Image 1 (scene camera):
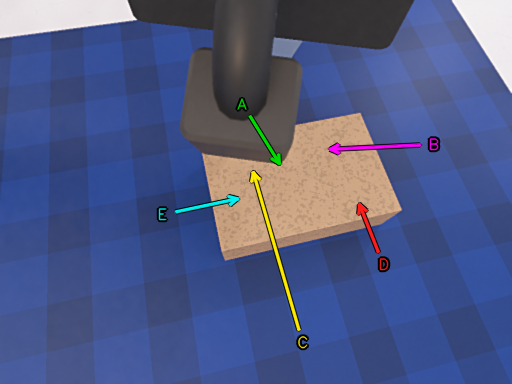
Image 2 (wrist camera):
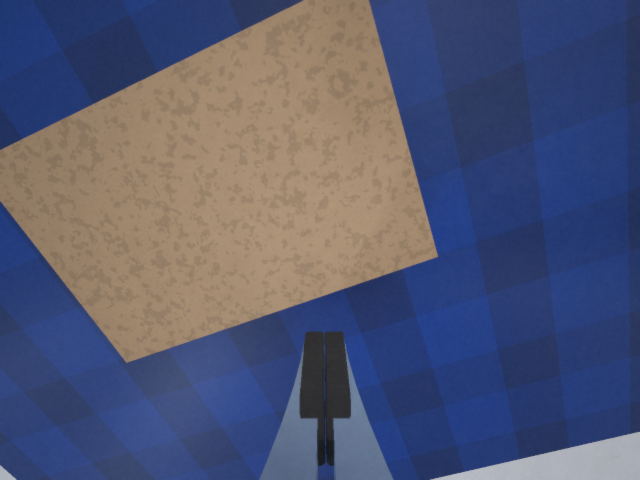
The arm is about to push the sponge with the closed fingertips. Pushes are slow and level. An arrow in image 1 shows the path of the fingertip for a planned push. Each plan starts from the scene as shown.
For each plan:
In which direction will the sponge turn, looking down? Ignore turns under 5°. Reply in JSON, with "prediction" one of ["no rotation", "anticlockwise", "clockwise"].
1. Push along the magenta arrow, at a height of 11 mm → {"prediction": "anticlockwise"}
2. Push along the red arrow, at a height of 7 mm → {"prediction": "anticlockwise"}
